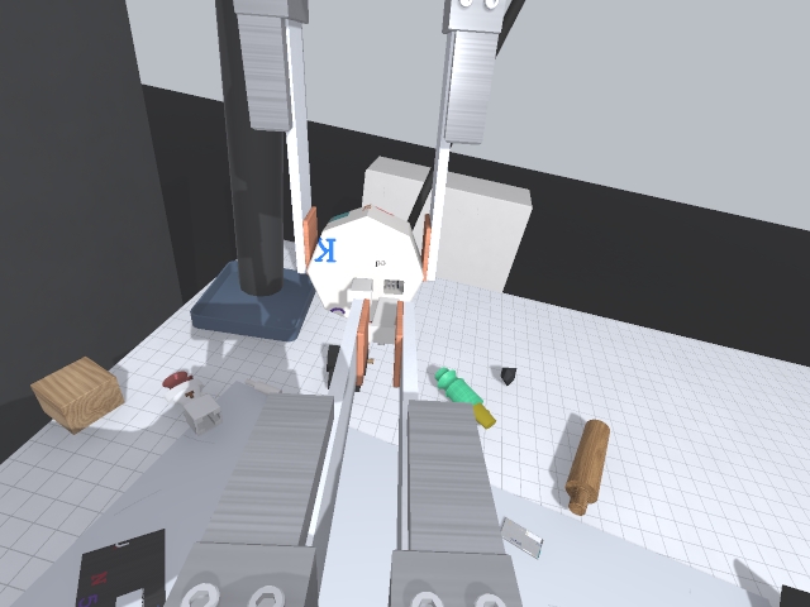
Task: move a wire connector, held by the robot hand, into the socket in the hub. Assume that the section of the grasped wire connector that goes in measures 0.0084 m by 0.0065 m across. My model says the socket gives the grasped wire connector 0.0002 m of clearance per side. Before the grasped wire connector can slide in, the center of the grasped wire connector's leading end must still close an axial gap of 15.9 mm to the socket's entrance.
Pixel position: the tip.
[389, 304]
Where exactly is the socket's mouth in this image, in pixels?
[393, 287]
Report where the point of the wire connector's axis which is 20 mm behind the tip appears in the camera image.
[382, 330]
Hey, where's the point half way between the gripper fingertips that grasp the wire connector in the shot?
[382, 323]
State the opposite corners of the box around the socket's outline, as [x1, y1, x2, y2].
[383, 279, 404, 294]
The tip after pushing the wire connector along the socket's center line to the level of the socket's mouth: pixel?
[390, 288]
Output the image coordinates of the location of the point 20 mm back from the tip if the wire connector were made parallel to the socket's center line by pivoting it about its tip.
[387, 328]
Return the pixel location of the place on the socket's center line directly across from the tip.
[392, 302]
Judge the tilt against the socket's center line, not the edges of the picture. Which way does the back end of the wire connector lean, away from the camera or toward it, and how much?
Away from the camera, 4 degrees.
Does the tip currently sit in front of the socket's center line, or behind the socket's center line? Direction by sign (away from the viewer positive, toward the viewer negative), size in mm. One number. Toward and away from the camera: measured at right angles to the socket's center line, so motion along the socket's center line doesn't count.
1
